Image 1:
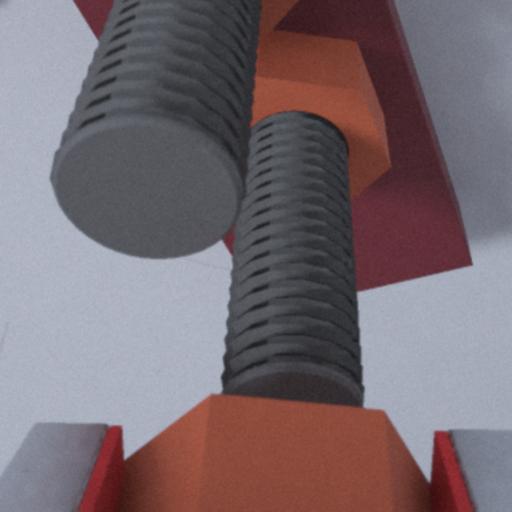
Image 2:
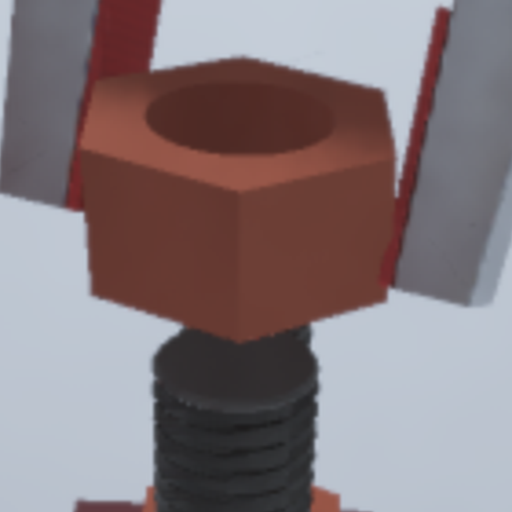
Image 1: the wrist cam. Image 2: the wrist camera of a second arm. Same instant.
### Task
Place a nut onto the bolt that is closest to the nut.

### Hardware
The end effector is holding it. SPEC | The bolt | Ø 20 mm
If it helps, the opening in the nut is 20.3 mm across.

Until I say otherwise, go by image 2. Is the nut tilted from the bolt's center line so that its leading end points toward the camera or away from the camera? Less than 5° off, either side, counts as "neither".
neither

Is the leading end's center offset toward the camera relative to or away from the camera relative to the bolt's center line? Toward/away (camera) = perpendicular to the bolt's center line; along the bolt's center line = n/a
Away

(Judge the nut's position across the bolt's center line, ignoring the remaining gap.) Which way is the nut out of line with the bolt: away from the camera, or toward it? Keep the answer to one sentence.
It is out of line away from the camera.
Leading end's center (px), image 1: (280, 470)
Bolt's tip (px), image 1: (292, 411)
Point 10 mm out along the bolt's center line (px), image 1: (291, 483)
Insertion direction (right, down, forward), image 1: [0.03, -0.66, 0.75]
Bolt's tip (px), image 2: (236, 359)
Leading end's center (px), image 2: (241, 260)
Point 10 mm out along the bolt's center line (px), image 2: (238, 281)
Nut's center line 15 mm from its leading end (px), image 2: (241, 134)
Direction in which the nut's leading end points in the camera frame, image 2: [-0.07, 0.79, 0.61]
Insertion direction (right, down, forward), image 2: [-0.09, 0.80, 0.59]
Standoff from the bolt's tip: 10.5 mm
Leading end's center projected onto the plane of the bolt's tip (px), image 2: (239, 341)
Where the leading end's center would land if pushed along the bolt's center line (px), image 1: (281, 394)
